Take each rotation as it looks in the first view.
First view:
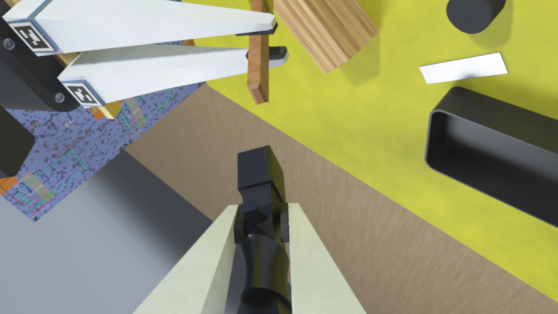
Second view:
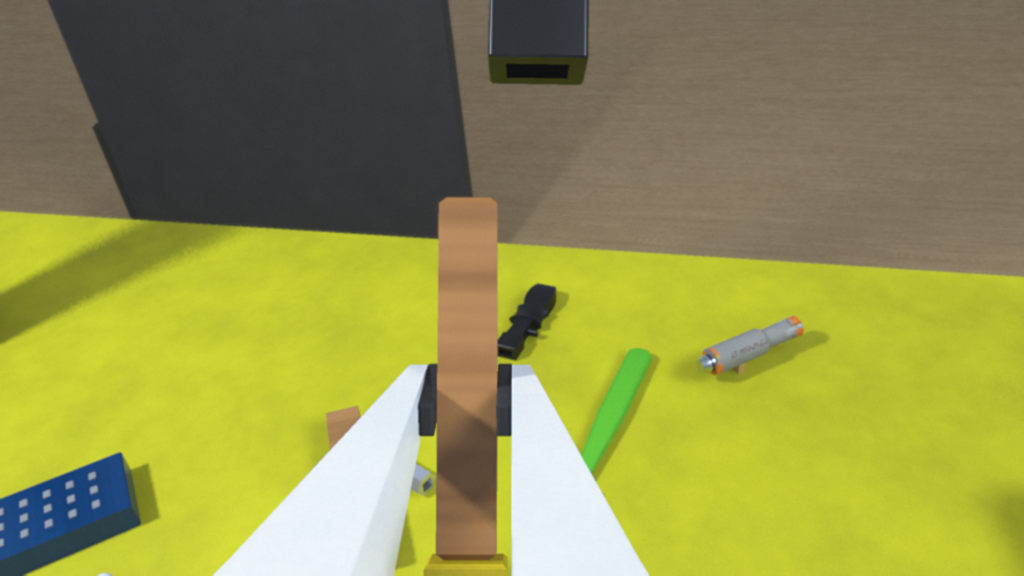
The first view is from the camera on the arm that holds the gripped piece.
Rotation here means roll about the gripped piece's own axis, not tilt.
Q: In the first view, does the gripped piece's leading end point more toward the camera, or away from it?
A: Away
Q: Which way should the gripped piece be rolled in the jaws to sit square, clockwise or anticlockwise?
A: Clockwise
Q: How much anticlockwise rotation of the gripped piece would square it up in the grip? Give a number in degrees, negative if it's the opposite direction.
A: -16
